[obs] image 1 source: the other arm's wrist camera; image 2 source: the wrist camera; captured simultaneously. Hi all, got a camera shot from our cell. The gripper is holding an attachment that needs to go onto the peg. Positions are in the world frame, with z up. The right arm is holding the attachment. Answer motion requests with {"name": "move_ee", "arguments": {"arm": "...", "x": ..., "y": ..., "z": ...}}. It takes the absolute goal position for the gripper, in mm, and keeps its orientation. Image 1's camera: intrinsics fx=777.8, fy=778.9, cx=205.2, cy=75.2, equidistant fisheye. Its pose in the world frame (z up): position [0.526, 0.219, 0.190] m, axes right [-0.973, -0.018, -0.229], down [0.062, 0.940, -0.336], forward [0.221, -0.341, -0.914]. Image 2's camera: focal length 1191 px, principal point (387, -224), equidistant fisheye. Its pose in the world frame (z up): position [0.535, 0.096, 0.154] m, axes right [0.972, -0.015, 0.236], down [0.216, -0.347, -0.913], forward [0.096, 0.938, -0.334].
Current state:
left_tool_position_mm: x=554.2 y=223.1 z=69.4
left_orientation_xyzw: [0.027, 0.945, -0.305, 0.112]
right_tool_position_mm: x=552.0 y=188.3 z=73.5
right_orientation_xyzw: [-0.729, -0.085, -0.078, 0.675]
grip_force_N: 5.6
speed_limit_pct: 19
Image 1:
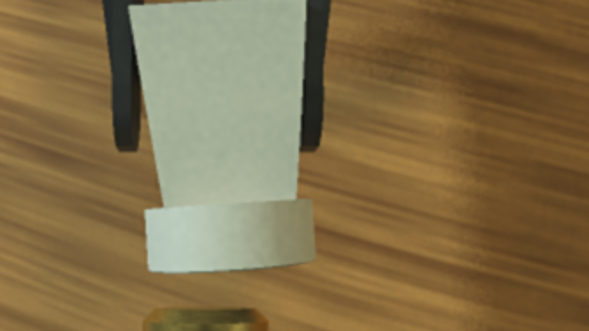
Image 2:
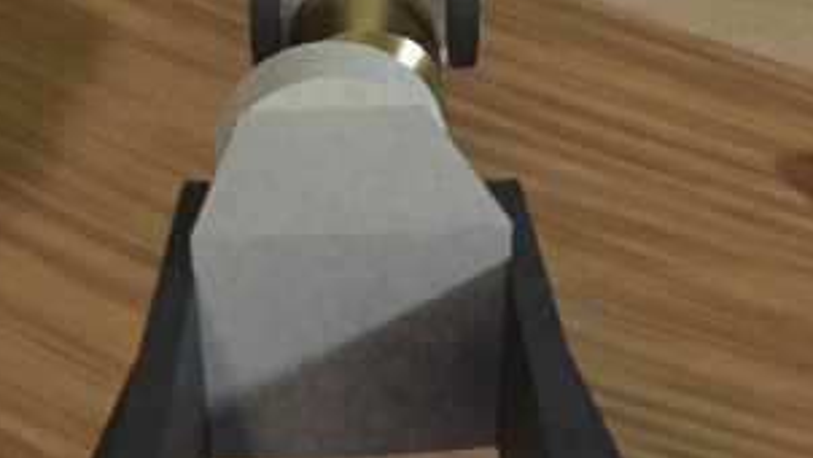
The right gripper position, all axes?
x=552.0 y=188.3 z=73.5
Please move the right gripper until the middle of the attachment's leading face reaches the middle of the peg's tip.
{"name": "move_ee", "arguments": {"arm": "right", "x": 556.0, "y": 195.1, "z": 74.4}}
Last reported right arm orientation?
[-0.729, -0.085, -0.078, 0.675]
